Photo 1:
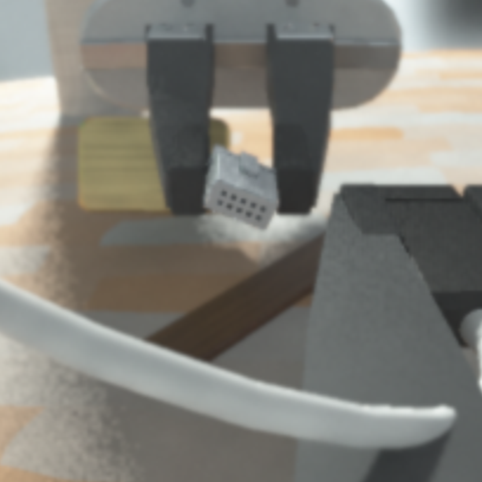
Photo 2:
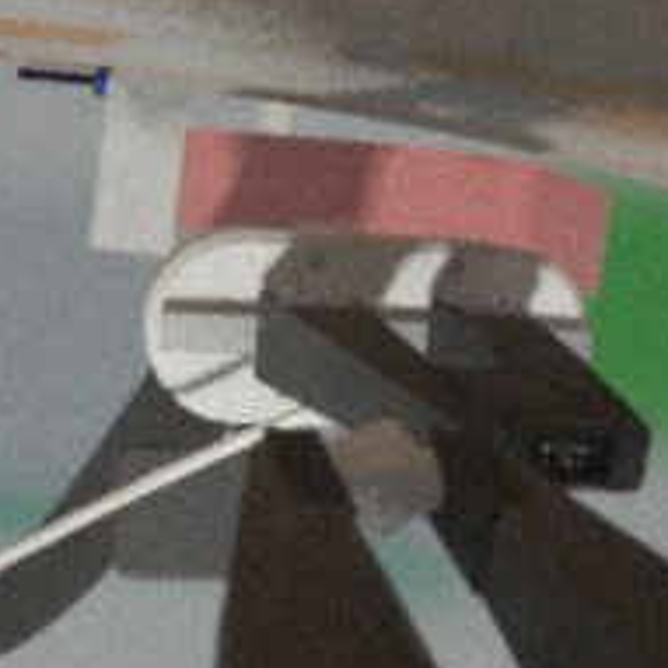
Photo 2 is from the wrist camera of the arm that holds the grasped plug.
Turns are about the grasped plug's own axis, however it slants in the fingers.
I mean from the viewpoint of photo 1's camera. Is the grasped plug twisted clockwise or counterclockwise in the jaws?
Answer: clockwise

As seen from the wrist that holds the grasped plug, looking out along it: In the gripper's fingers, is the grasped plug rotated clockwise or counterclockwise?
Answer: counterclockwise

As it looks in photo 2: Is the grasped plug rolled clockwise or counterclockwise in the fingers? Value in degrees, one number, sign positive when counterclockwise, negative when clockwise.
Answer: 23

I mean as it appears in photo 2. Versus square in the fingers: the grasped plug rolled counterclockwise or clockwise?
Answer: counterclockwise
